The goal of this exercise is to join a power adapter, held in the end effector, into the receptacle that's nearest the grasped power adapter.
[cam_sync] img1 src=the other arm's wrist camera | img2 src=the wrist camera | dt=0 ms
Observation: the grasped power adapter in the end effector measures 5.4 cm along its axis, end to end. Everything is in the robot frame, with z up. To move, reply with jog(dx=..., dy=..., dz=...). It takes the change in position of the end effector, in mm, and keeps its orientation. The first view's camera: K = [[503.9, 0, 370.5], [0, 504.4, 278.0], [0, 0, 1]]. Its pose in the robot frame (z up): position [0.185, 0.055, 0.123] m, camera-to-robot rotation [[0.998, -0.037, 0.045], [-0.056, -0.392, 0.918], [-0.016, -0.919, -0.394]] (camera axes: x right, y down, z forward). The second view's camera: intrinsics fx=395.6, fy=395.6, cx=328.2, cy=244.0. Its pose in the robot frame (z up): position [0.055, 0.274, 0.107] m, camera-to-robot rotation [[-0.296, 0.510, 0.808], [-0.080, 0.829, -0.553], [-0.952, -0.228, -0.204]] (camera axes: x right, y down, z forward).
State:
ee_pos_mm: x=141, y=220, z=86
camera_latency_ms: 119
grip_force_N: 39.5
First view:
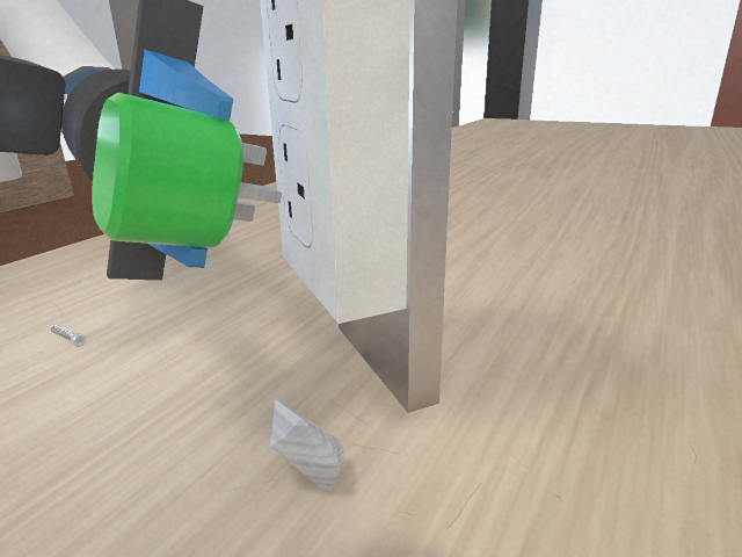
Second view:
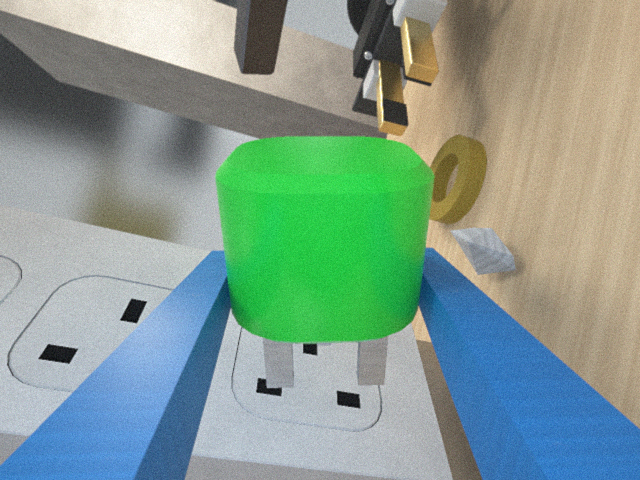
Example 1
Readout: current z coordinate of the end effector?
86
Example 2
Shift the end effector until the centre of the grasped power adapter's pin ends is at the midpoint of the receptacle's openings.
jog(dx=10, dy=0, dz=1)
